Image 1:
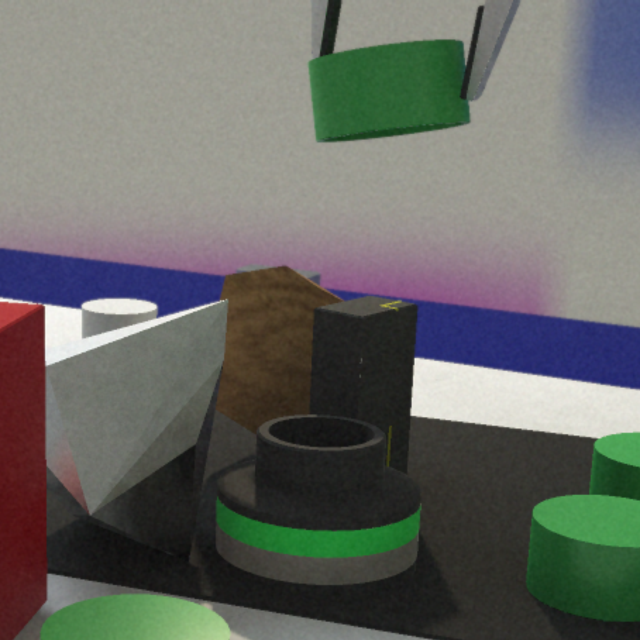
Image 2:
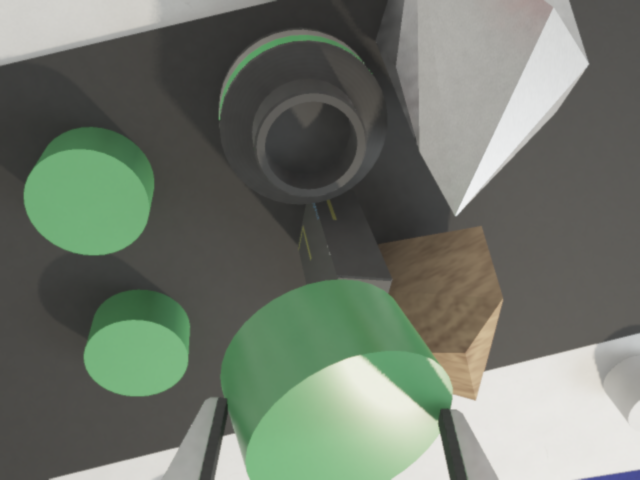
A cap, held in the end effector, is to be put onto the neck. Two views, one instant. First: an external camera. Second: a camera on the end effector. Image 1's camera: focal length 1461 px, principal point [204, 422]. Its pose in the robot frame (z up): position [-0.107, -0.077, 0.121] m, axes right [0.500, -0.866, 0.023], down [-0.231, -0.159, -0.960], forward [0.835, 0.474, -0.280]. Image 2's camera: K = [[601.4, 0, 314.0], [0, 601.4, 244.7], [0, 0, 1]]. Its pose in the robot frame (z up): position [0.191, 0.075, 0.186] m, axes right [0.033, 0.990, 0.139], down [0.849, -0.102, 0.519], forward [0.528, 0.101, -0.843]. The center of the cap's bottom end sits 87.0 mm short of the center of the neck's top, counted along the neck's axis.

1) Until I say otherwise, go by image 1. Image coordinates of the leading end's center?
[392, 132]
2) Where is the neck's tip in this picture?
[321, 431]
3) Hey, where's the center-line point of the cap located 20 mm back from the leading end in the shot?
[385, 60]
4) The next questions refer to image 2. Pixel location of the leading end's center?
[316, 357]
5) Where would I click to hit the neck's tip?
[311, 147]
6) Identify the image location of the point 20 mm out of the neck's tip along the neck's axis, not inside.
[320, 171]
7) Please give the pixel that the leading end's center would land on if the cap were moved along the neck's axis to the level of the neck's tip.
[280, 187]
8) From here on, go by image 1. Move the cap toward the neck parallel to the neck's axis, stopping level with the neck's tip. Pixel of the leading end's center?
[375, 426]
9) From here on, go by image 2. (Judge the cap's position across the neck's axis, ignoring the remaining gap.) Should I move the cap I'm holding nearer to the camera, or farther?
I should move it nearer.
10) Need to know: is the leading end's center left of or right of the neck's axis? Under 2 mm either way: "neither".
Left
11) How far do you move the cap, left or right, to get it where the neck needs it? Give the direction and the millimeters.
14 mm right
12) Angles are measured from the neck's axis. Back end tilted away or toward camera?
away
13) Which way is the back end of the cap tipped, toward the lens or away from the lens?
Away from the lens
